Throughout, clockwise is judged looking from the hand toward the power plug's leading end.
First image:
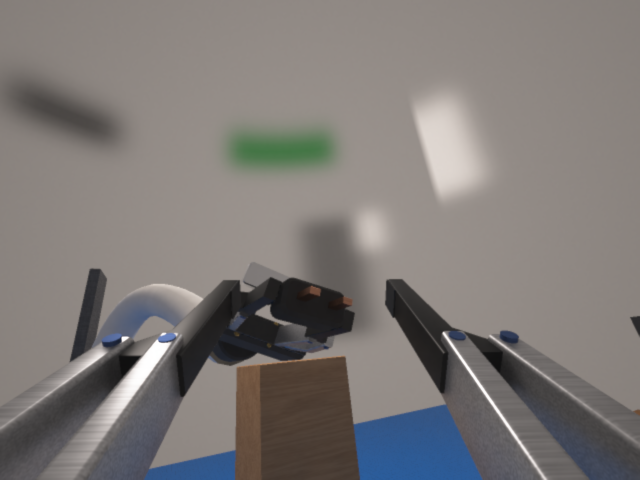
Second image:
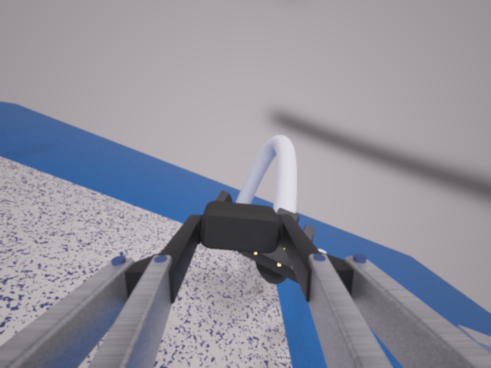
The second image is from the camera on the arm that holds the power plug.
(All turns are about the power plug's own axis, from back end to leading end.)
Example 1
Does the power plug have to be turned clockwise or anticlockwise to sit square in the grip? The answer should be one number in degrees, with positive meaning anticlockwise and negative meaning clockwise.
7

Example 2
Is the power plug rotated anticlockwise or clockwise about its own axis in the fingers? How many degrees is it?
7 degrees clockwise
